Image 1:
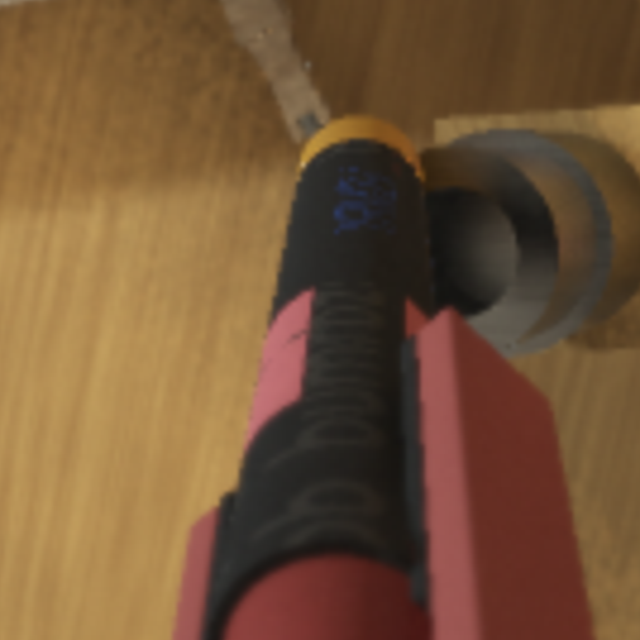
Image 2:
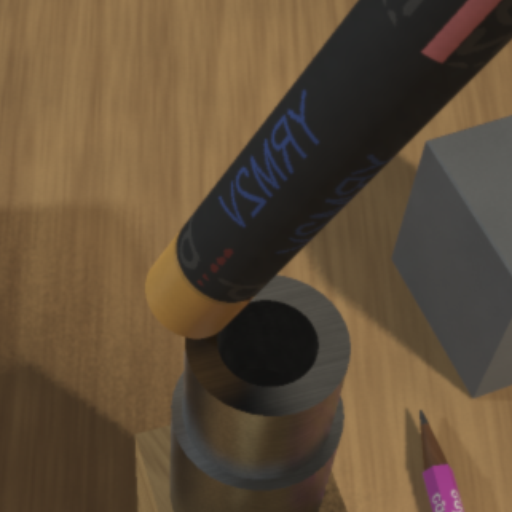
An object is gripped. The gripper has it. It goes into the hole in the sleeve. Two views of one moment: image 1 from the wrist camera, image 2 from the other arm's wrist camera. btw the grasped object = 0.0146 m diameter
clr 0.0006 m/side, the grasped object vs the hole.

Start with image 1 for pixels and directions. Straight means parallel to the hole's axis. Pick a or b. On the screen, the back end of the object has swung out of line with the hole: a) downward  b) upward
a

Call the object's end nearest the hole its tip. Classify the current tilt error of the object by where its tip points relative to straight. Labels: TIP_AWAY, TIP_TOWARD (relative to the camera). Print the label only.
TIP_AWAY

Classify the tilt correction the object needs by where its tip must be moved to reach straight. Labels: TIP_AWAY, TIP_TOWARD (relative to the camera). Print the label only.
TIP_TOWARD

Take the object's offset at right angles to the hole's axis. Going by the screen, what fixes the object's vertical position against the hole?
Bring it lower

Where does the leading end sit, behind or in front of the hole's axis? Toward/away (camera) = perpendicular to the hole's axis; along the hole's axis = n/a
Behind

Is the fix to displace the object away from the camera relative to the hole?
No
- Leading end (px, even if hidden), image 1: (360, 175)
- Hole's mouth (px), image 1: (452, 253)
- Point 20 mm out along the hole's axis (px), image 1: (402, 264)
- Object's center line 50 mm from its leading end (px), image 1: (355, 290)
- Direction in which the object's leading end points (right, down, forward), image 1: [0.01, -0.10, 0.99]
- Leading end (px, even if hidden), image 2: (187, 297)
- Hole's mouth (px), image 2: (268, 342)
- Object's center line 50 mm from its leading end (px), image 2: (338, 126)
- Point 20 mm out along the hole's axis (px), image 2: (279, 268)
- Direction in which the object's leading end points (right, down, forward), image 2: [-0.37, 0.37, 0.85]
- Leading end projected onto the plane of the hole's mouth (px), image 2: (187, 306)
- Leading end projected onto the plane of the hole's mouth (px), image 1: (366, 174)
